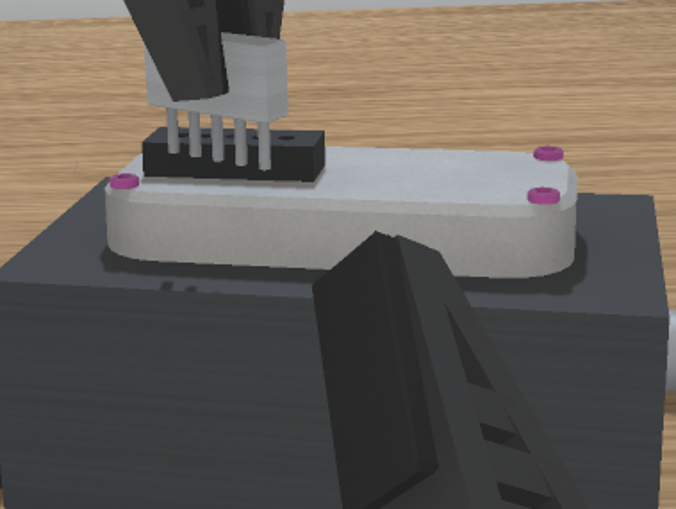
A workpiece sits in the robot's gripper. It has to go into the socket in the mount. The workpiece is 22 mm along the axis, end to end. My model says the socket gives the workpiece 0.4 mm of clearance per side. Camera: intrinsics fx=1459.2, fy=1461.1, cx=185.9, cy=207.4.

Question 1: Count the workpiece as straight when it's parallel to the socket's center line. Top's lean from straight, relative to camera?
2° toward the camera.

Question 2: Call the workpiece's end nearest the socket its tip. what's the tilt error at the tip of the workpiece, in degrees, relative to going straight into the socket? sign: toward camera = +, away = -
-2°

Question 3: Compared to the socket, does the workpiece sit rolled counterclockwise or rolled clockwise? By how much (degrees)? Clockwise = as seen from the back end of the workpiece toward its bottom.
Clockwise, 24 degrees

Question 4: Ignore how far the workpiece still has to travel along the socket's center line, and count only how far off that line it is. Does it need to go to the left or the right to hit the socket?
right

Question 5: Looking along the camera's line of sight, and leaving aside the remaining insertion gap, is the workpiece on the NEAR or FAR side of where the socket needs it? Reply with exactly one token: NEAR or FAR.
NEAR

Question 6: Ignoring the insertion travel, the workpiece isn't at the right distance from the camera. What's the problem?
It's too close to the camera.

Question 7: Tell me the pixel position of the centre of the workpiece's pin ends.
(218, 159)

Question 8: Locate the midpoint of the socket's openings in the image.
(233, 136)

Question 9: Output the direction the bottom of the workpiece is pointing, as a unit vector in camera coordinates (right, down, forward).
[0.05, 0.95, 0.32]

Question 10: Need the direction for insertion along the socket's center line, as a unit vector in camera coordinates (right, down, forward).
[0.04, 0.96, 0.28]

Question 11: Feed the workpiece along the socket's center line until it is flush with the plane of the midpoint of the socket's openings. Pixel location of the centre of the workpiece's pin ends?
(218, 161)

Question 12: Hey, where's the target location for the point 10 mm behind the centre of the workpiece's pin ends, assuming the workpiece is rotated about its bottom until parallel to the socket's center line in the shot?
(216, 104)
